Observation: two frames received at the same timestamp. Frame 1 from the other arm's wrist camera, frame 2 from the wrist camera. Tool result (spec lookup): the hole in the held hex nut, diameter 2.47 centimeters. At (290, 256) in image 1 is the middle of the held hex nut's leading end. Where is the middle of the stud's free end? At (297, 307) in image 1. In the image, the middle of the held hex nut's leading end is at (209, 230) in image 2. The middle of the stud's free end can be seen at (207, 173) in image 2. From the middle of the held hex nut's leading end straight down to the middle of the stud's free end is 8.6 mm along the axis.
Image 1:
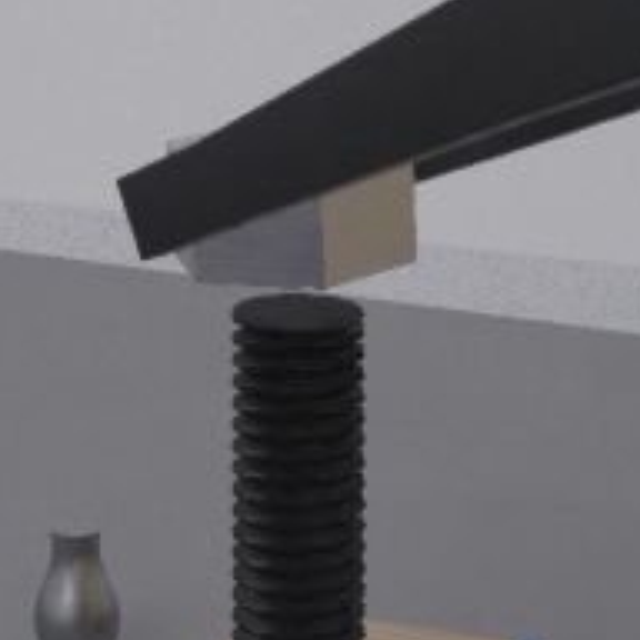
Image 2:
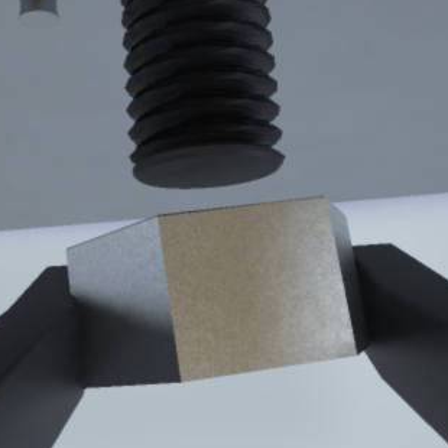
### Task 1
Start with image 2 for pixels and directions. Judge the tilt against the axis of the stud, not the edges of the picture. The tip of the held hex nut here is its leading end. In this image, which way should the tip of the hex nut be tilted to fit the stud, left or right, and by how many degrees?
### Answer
Right, 5 degrees
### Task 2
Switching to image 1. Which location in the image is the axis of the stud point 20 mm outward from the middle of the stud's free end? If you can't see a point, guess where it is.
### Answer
(297, 193)
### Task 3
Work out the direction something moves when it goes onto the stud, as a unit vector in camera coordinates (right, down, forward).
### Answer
[0.01, 1.00, 0.07]
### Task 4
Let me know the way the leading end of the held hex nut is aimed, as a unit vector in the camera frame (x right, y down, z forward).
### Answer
[0.06, 0.99, 0.13]
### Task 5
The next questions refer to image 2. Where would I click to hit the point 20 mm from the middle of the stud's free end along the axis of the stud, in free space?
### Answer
(218, 304)
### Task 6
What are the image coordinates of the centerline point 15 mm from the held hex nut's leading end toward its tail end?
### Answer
(225, 329)
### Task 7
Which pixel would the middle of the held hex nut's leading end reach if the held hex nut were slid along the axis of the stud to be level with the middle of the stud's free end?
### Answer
(205, 176)
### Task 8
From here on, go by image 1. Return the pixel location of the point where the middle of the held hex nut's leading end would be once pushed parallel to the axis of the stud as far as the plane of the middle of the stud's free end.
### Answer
(290, 305)
